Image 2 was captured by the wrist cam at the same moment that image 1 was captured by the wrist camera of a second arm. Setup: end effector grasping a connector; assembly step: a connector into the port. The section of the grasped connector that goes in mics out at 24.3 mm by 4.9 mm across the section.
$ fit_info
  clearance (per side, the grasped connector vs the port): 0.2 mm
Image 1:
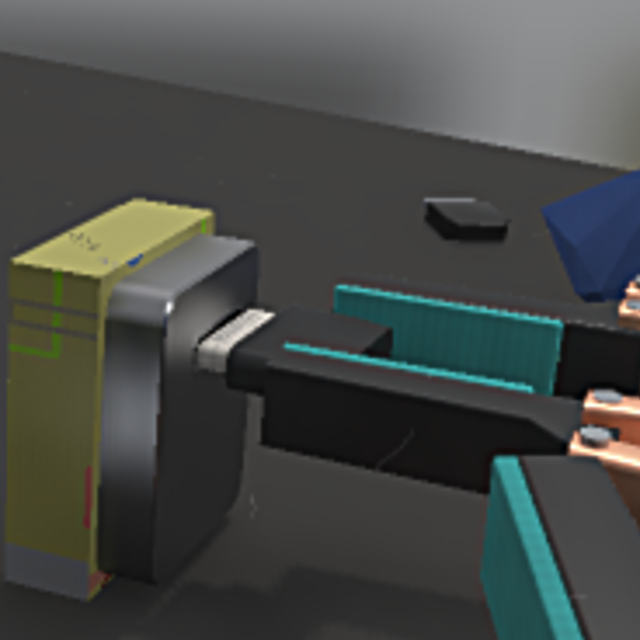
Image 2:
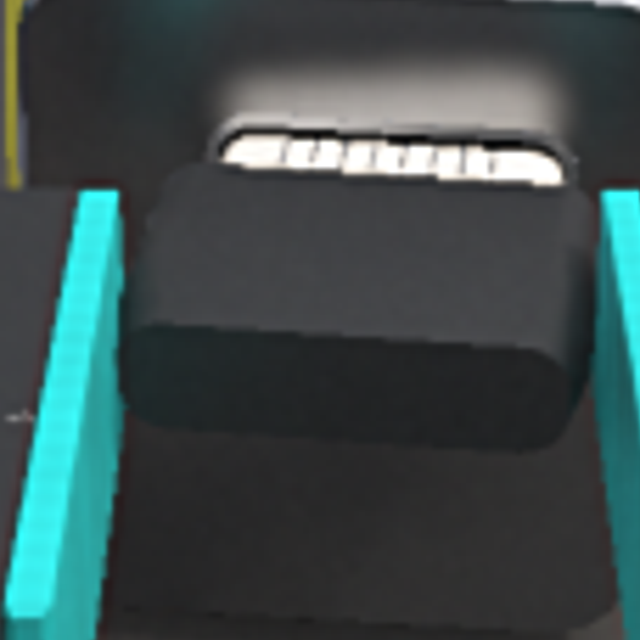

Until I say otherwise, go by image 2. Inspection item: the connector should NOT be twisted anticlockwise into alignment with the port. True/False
True
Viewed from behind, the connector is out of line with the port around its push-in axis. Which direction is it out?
Counterclockwise
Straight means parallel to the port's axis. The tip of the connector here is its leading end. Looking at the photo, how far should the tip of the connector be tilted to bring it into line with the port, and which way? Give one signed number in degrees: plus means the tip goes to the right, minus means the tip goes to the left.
-5°
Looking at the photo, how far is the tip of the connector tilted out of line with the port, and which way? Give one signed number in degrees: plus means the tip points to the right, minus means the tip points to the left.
5°
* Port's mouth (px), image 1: (218, 336)
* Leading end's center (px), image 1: (225, 337)
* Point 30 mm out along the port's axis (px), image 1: (373, 365)
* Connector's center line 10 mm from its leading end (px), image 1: (273, 348)
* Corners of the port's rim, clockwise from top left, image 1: (195, 341), (242, 306), (240, 332), (193, 369)
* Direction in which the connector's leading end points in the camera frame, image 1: [-0.89, -0.23, 0.40]
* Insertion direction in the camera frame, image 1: [-0.92, -0.20, 0.32]
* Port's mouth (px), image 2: (391, 166)
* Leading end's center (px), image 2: (391, 174)
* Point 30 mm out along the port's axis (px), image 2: (381, 402)
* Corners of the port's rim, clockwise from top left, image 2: (222, 123), (564, 144), (558, 209), (220, 188)
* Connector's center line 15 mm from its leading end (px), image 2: (366, 281)
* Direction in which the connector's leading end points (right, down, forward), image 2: [0.12, -0.49, 0.86]
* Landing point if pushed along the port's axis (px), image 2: (392, 165)
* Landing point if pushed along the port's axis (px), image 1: (218, 336)
